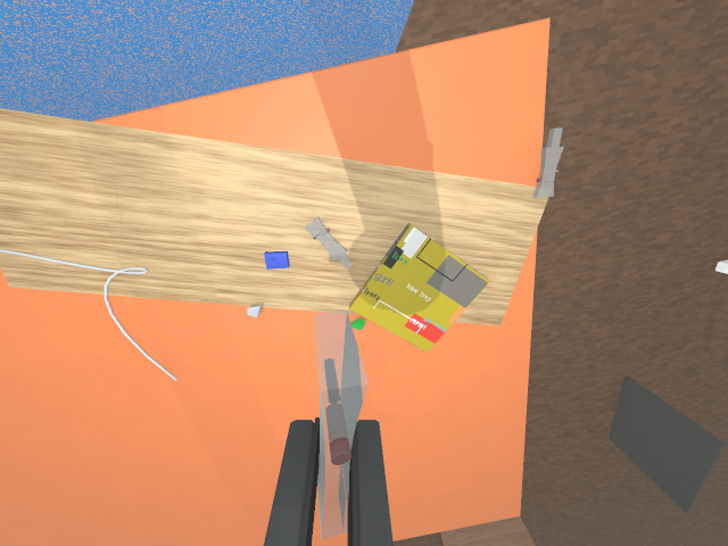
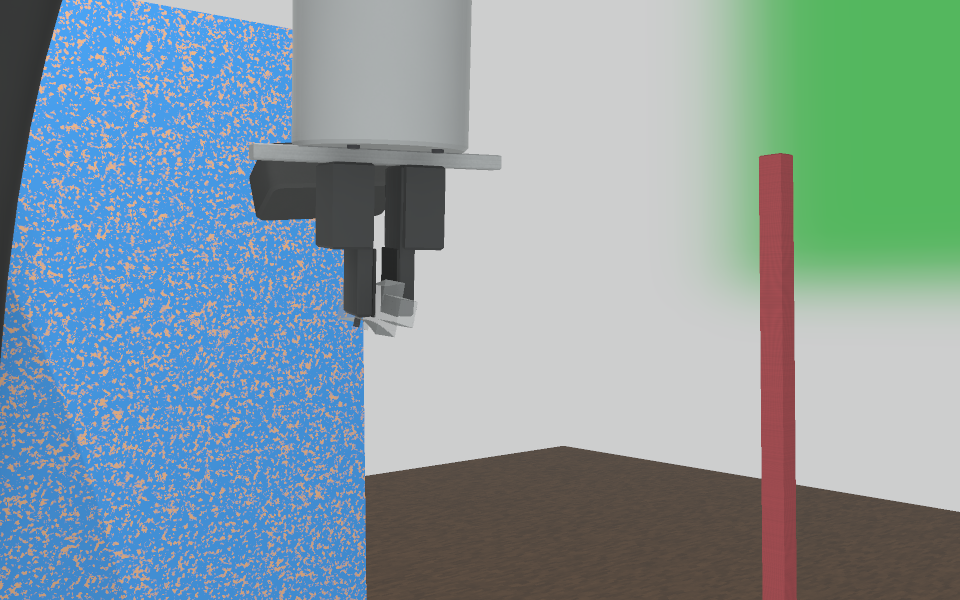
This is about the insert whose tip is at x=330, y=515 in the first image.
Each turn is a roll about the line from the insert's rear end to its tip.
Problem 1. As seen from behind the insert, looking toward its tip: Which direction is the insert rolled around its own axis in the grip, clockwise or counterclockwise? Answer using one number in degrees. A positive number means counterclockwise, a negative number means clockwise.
+10

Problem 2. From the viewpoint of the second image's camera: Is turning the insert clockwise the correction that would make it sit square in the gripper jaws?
No

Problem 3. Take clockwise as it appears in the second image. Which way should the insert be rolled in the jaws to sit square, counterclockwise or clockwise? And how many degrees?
Counterclockwise, 10°
